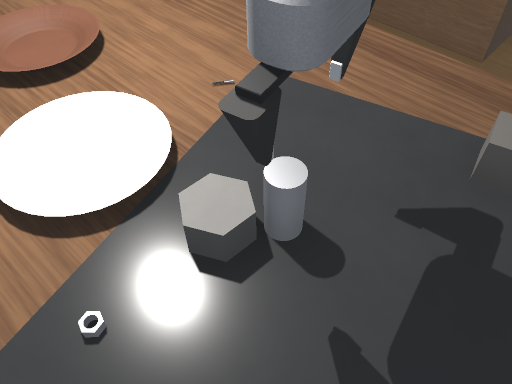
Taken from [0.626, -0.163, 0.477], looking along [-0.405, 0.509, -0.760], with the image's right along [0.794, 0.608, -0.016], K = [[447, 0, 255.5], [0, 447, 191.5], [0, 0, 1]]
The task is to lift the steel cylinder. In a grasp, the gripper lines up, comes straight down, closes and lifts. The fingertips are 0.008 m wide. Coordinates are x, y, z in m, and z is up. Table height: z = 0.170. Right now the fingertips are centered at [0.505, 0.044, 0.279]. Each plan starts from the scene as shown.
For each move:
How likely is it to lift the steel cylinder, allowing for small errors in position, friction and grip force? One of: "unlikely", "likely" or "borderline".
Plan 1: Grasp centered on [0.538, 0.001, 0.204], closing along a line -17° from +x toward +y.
unlikely
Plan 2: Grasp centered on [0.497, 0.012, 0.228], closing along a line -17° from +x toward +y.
unlikely
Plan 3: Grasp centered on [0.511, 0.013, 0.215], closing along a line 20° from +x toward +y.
unlikely
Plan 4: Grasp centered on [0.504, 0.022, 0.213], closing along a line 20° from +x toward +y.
likely
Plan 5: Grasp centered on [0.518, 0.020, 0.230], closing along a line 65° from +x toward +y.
unlikely
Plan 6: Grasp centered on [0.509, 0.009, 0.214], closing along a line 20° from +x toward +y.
unlikely
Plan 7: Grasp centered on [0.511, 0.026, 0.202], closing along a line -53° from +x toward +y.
likely
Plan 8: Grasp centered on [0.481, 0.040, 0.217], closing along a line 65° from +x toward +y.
unlikely
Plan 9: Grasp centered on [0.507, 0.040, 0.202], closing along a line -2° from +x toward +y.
borderline
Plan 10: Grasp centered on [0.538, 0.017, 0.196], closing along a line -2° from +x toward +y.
unlikely
